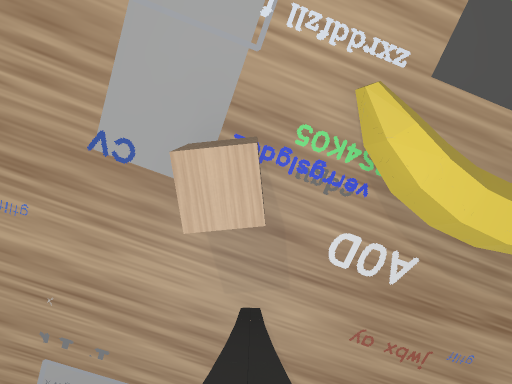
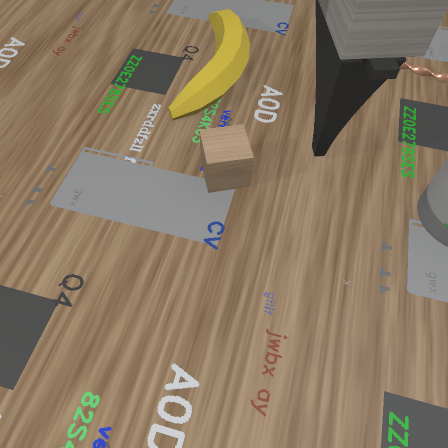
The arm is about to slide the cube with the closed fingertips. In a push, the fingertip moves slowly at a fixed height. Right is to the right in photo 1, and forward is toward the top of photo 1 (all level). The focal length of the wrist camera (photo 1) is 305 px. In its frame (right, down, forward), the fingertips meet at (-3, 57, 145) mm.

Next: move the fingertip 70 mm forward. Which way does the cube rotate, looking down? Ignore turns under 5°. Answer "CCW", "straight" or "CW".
CCW
